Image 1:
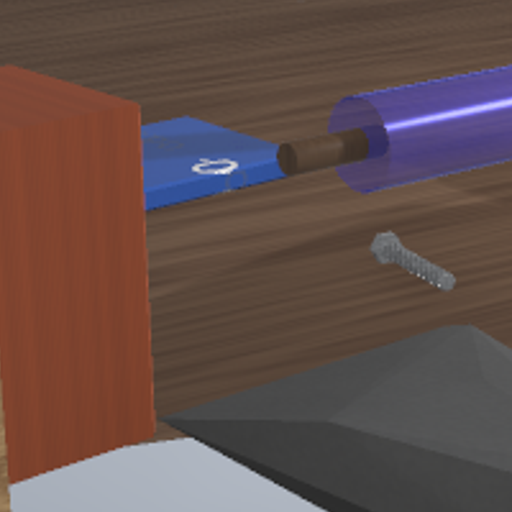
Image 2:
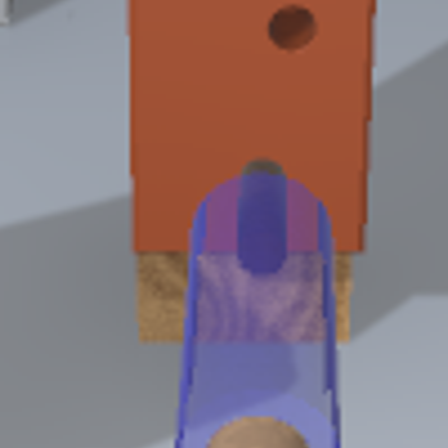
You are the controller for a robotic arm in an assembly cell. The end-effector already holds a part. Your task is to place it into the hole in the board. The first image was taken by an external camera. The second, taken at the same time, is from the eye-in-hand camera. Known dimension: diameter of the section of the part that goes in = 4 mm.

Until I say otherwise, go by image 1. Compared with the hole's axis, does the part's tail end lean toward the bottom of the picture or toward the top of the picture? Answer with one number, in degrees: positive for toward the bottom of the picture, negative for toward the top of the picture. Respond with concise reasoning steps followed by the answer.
Tip at (286, 159)
30 mm back along its center line: (477, 119)
If it were straight, that would be at (472, 114)
The difference has a component of 6.8 px toward the bottom of the picture
At about 8.04 px/mm, that's 6.8 / 8.04 = 0.8 mm
Its tail end leans asin(0.8 / 30) = 2° that way, so its tip points toward the top of the picture
Answer: 2

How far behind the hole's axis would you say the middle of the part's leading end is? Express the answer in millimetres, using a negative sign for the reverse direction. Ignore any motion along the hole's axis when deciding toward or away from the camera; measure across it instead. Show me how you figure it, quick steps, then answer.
Image 1: tip at (286, 159), hole at (63, 180)
Image 2: tip at (262, 178), hole at (292, 29)
Let g be the gap along the axis, d the offset away from image 1's camera, and s the offset downward in image 1
s ≈ 3.6 mm
In image 1 it looks 25.7 mm out along the axis: 0.86 g - 0.51 d + 0.01 s = 25.7
In image 2 it looks -3.8 mm across the axis (right is positive): 0.9 d - 0.44 s = -3.8
Solving: g = 28.4 mm, d = -2.5 mm
Answer: -2.5

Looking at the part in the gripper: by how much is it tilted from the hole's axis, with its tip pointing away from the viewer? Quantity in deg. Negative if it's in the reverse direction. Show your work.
Tip at (286, 159)
30 mm back along its center line: (477, 119)
If it were straight, that would be at (472, 114)
The difference has a component of 4.1 px toward the viewer
At about 5.57 px/mm, that's 4.1 / 5.57 = 0.7 mm
Its tail end leans asin(0.7 / 30) = 1° that way, so its tip points away from the viewer
Answer: 1

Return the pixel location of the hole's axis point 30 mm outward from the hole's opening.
(277, 130)

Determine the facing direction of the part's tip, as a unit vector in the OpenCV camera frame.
[-0.81, 0.22, -0.55]

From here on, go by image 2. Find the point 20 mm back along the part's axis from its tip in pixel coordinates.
(260, 291)

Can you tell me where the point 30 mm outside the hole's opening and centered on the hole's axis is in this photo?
(305, 159)

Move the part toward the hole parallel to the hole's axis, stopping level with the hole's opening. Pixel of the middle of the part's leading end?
(255, 53)

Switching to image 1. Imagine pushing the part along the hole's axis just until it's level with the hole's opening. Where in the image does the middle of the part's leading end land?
(82, 209)
